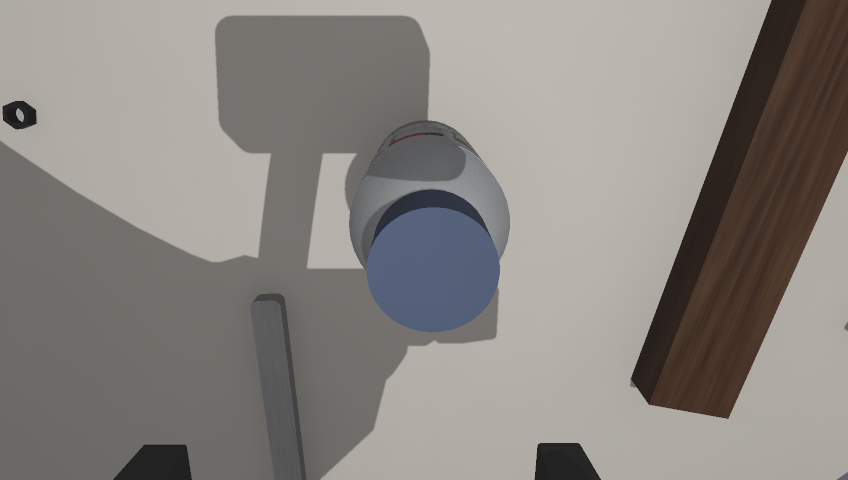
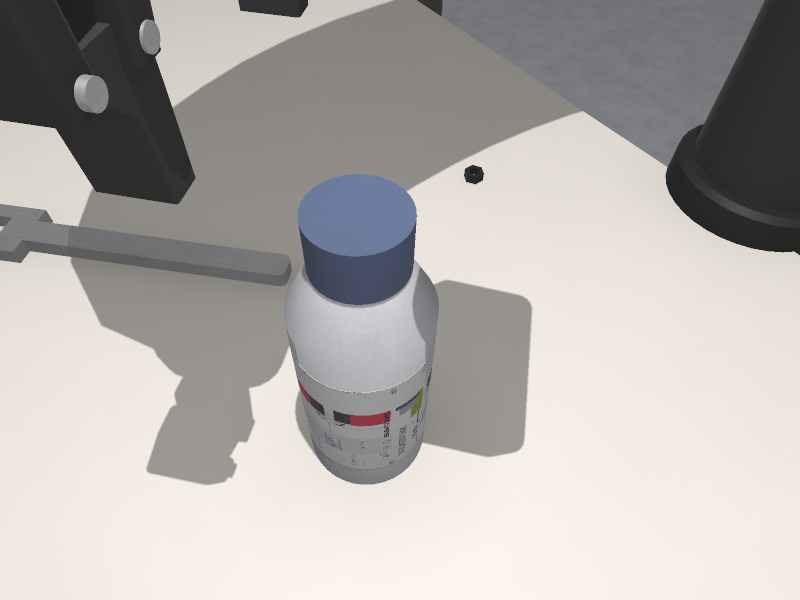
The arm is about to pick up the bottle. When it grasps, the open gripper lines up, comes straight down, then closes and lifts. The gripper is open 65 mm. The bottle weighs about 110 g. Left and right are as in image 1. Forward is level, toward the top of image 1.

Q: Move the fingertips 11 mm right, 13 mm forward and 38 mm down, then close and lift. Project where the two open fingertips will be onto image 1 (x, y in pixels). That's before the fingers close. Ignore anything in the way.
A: (293, 327) and (550, 327)

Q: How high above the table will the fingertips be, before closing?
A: 99 mm

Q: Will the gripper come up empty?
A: Yes.
